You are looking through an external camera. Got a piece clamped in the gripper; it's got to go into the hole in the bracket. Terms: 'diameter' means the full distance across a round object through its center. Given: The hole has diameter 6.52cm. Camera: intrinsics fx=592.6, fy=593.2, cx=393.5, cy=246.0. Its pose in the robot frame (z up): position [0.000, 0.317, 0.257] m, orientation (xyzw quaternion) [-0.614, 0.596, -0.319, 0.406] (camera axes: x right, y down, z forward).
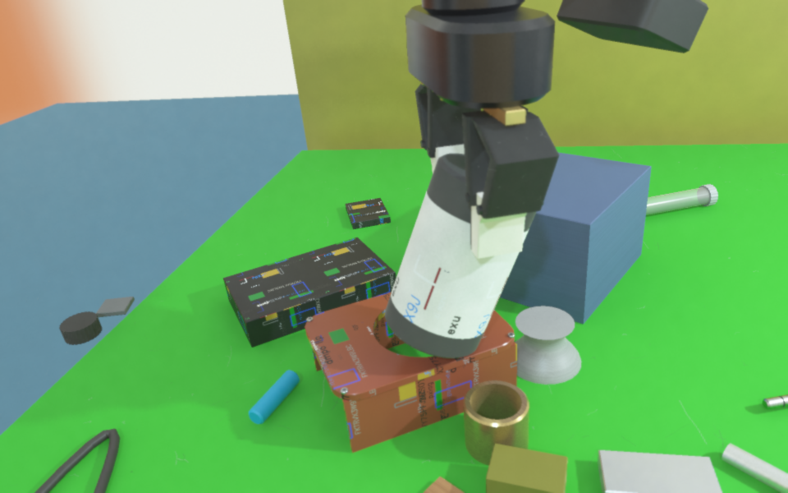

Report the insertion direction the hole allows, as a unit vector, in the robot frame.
[0.00, 0.00, -1.00]

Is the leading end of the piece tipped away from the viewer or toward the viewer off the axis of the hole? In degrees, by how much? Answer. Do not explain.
3° toward

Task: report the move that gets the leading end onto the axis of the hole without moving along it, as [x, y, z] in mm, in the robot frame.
[23.9, 6.0, 0.0]

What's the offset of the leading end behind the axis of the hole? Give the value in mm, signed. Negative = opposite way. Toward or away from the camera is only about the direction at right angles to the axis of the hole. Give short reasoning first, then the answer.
Leading end at x=430, y=329, hole at x=423, y=324
Gap along the axis ≈ 13.7 mm
Pushed straight in, it lands at x=432, y=347
Its miss has a component of 23.8 px toward the viewer
Scale that way ≈ 0.98 px/mm
Offset = 23.8 / 0.98 = 24.3 mm
Answer: -24.3

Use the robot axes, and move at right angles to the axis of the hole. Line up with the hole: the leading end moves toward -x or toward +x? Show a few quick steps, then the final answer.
Move to the right ≈ -4.0 mm, along [0.08, -1.00, 0.00]
Move away from the viewer ≈ 24.3 mm, along [1.00, 0.08, 0.00]
x: -4.0 × 0.08 + 24.3 × 1.0 = 24.0 mm
Answer: +x

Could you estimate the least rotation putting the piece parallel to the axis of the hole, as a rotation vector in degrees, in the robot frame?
[-22, -5, 0]

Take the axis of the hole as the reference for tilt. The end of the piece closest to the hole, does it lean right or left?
It leans left.

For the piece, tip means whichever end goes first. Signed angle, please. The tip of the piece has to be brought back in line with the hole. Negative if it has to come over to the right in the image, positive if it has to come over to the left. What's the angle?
-22°

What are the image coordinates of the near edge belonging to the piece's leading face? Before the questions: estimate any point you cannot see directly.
x=434, y=356

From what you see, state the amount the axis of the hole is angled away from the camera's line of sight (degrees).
55

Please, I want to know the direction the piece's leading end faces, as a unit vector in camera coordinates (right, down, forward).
[-0.29, 0.87, 0.40]

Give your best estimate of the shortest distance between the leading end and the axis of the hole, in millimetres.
24.7

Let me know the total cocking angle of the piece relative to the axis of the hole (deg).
23
